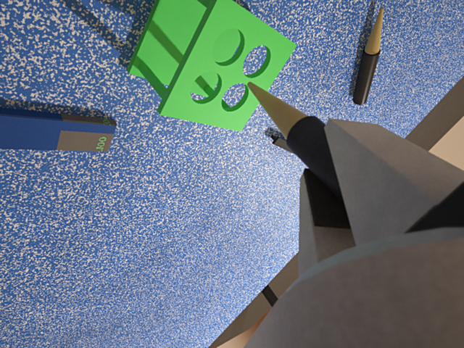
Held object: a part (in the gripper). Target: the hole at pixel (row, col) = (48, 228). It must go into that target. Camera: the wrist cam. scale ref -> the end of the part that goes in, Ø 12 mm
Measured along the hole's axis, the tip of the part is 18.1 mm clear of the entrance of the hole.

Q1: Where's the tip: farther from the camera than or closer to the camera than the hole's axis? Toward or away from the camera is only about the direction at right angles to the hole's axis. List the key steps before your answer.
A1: Tip at (249, 84), hole at (228, 48)
Gap along the axis ≈ 18.1 mm
Pushed straight in, it lands at (226, 63)
Its miss has a component of 8.0 px farther from the camera
Scale that way ≈ 1.67 px/mm
Offset = 8.0 / 1.67 = 4.8 mm
Answer: farther

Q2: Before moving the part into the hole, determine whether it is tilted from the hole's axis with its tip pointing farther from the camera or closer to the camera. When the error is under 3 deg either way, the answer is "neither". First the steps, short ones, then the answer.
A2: Tip at (249, 84)
30 mm back along its center line: (289, 120)
If it were straight, that would be at (294, 125)
The difference has a component of 5.8 px closer to the camera
At about 1.34 px/mm, that's 5.8 / 1.34 = 4.3 mm
Its tail end leans asin(4.3 / 30) = 8° that way, so its tip points farther from the camera
Answer: farther

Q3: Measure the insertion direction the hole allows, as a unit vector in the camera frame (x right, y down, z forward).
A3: [-0.55, -0.67, 0.50]

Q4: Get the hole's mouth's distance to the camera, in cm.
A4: 14.6 cm

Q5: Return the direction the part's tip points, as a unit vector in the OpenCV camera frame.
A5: [-0.47, -0.63, 0.62]

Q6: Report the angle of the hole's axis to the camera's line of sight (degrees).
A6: 43
